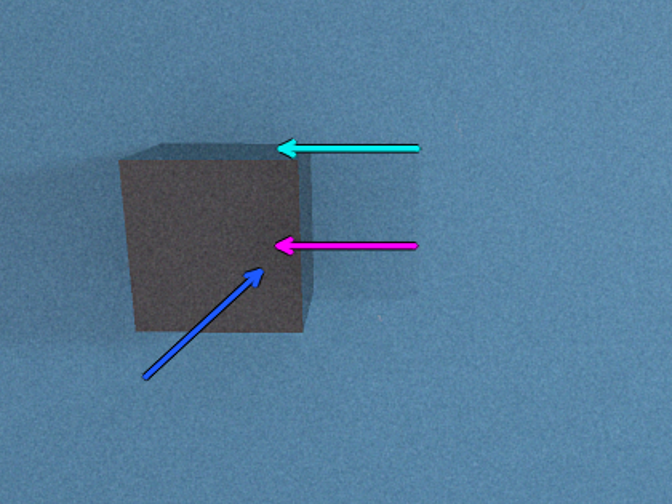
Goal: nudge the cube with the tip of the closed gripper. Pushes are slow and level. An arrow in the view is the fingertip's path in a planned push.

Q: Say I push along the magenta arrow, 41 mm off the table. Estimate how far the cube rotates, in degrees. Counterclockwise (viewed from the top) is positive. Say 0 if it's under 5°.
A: 0
